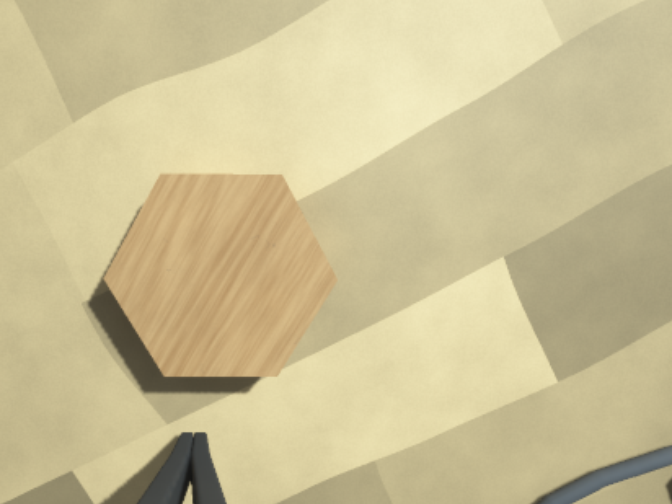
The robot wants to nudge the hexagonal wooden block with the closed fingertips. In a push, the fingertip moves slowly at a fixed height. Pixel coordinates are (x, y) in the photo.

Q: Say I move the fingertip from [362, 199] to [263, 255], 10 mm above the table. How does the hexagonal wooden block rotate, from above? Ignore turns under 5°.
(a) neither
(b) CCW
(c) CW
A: a

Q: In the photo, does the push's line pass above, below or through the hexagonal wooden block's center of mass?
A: Through it

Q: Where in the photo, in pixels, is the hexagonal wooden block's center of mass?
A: [221, 277]

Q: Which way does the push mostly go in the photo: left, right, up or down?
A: left
